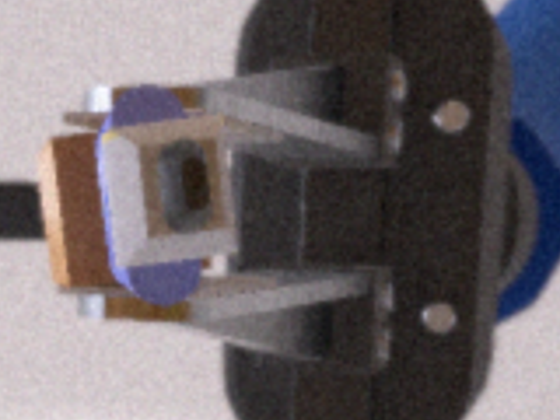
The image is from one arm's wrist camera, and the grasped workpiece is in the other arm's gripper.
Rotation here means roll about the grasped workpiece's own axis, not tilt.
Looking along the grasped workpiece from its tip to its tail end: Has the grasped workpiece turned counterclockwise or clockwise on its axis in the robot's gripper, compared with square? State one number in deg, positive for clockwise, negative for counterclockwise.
-8
